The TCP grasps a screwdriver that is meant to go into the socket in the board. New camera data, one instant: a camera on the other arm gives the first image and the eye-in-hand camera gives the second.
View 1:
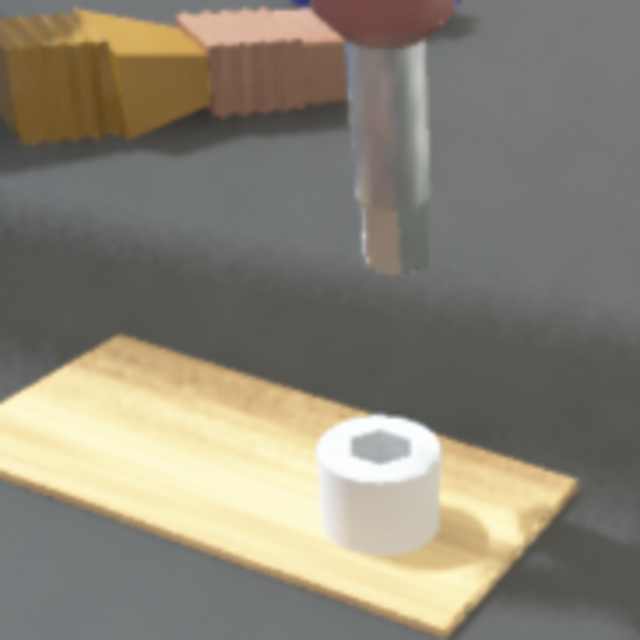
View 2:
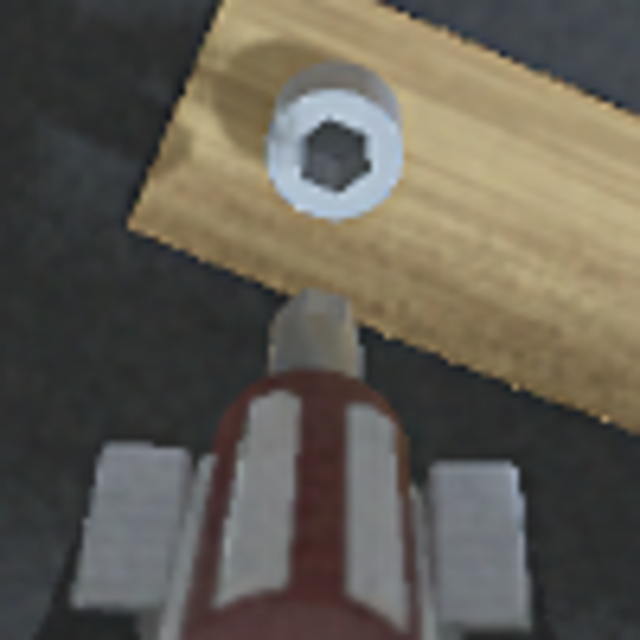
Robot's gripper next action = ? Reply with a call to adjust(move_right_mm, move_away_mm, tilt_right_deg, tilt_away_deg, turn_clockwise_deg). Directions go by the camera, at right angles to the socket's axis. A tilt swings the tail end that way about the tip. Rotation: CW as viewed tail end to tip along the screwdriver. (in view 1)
adjust(-2.5, -11.3, 3, 6, 7)
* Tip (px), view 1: (396, 260)
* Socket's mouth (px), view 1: (379, 446)
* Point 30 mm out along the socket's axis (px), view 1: (377, 240)
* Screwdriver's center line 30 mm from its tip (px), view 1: (384, 38)
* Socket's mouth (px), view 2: (333, 156)
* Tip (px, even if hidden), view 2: (316, 325)
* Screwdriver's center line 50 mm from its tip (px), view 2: (305, 543)
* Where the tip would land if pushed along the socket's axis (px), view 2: (325, 244)
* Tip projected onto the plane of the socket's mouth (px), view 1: (397, 405)
